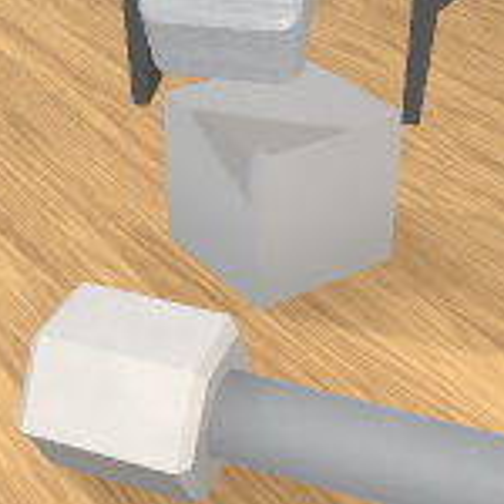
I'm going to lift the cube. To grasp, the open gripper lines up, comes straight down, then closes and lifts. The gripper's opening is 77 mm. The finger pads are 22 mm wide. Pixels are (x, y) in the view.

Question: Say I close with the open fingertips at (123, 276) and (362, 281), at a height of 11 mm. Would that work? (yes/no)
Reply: no
